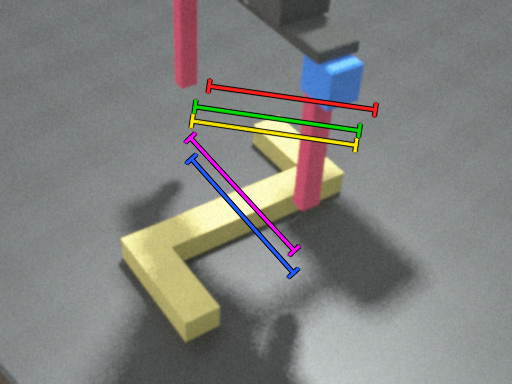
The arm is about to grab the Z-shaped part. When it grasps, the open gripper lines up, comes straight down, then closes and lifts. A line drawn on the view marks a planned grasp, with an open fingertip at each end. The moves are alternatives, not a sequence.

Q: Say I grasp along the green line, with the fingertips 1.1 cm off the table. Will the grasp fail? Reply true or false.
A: true

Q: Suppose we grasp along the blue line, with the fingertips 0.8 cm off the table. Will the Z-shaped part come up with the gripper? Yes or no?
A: Yes
